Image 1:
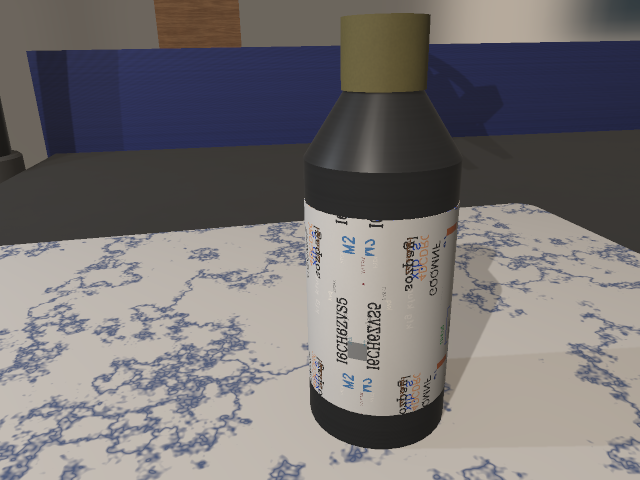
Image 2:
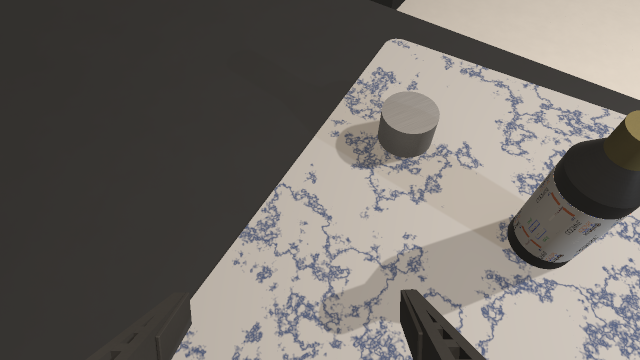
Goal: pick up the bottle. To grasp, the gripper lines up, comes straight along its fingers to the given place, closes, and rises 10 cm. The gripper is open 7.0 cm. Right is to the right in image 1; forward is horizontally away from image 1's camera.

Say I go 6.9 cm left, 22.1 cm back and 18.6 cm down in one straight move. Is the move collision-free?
No.
